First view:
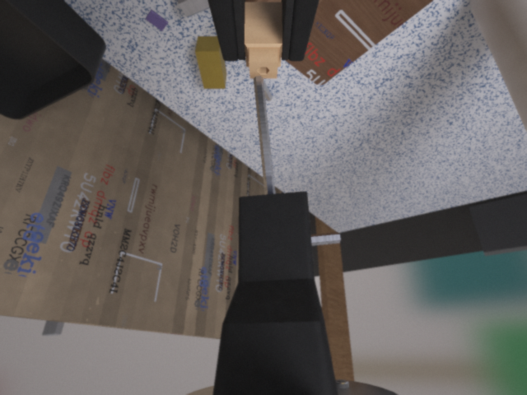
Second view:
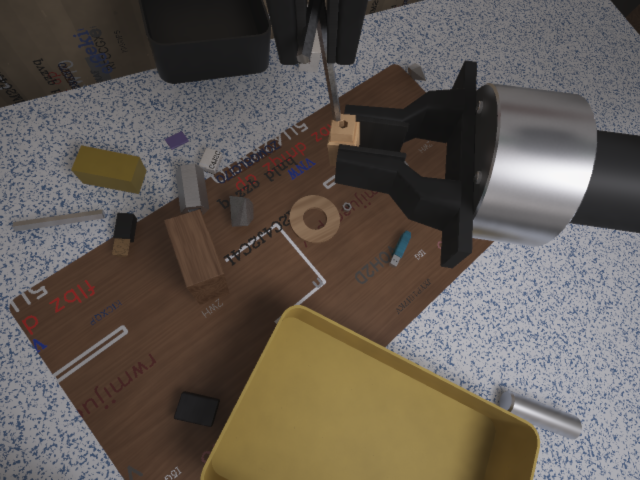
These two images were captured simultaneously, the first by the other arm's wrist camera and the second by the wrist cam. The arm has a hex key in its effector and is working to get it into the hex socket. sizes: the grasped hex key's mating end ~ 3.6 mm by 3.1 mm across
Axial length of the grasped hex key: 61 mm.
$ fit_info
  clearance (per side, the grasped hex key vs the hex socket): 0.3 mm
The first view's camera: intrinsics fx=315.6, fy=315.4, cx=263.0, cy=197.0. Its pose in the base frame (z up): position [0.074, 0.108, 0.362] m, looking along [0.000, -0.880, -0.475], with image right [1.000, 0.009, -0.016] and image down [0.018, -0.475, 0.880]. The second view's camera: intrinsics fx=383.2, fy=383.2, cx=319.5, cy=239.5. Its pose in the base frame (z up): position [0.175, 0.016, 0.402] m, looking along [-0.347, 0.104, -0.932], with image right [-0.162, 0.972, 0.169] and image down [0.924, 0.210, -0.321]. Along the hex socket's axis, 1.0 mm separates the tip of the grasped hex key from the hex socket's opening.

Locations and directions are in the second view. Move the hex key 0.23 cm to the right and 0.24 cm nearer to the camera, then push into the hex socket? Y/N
No. Tilt the hex key's rear end 3° to the right and 5° further from the camera, pivoting on its tip. Then make that move, and guide it straight in.
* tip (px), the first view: (258, 77)
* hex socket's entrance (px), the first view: (263, 70)
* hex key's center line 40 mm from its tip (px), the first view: (269, 184)
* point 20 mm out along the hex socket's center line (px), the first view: (263, 122)
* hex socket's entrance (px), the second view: (343, 124)
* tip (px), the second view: (337, 118)
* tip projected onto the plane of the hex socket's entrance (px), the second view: (337, 119)
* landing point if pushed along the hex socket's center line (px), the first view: (258, 75)

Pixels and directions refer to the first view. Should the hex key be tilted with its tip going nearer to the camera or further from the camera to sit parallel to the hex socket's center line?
further

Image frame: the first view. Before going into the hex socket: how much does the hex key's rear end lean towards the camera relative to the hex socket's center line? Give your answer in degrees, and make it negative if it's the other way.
-2
